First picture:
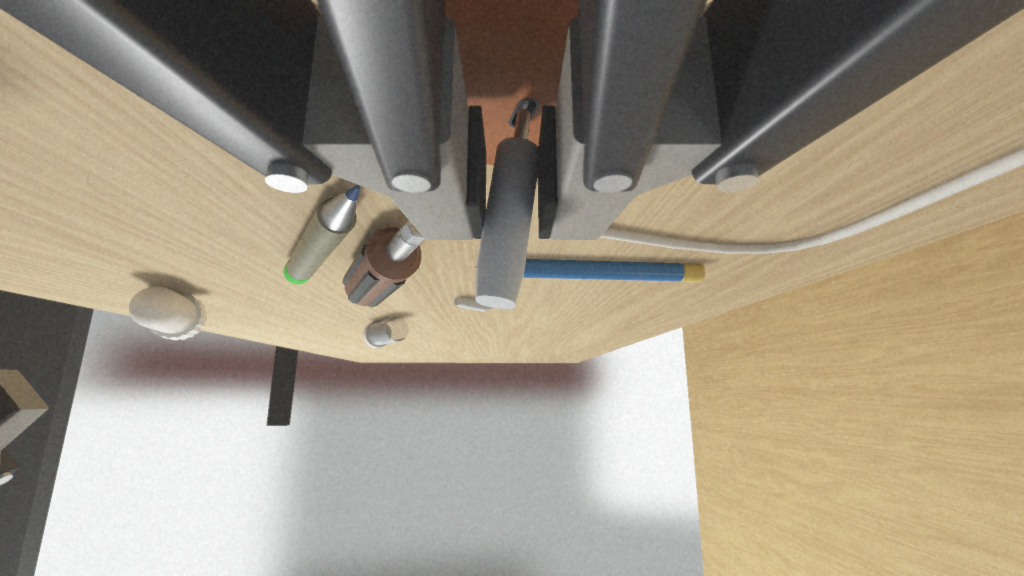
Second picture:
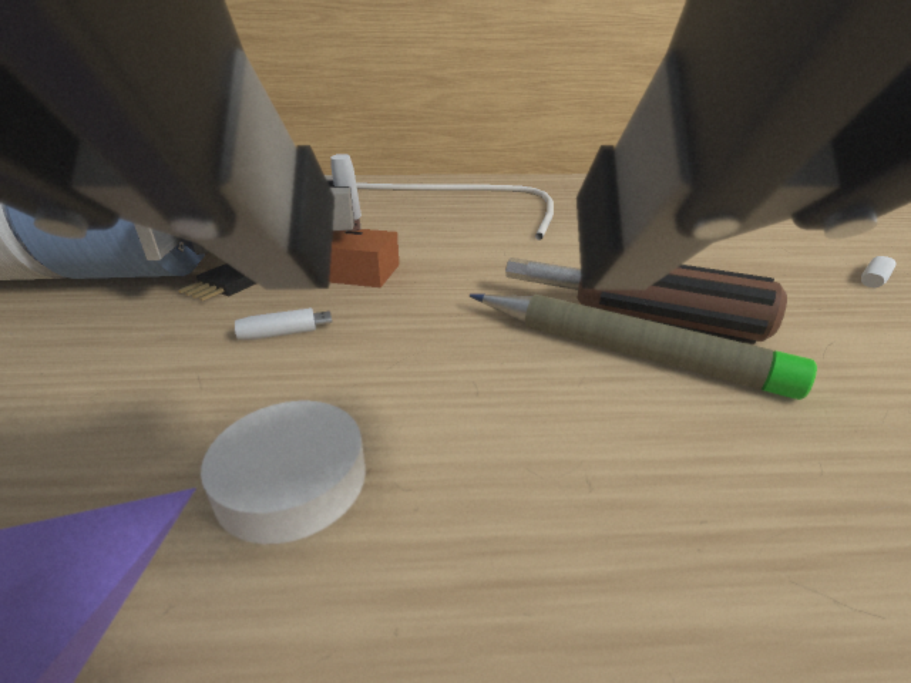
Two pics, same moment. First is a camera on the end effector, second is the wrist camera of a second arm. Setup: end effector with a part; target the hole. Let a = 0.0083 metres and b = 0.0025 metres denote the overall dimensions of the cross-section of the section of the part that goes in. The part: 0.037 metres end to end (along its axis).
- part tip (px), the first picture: (523, 121)
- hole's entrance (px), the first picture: (523, 113)
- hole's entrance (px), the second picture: (353, 232)
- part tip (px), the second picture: (353, 229)
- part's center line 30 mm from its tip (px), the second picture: (342, 171)
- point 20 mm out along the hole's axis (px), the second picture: (349, 193)
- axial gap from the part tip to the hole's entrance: 1.7 mm
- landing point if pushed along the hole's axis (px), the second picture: (353, 232)
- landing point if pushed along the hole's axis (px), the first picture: (523, 113)

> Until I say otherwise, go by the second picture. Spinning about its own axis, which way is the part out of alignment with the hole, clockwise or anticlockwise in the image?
It's out anticlockwise.

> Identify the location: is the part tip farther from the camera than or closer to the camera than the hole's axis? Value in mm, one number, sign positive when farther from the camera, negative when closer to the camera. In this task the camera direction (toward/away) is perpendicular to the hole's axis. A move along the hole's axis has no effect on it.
0.0

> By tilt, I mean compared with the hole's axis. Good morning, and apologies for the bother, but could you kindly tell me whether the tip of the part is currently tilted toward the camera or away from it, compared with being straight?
Away

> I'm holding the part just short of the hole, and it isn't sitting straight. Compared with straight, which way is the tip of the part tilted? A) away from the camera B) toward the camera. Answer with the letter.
A

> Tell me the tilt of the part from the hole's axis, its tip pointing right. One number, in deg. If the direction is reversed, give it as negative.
3

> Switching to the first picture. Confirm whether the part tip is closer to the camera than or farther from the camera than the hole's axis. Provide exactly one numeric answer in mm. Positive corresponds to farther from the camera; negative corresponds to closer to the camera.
0.0
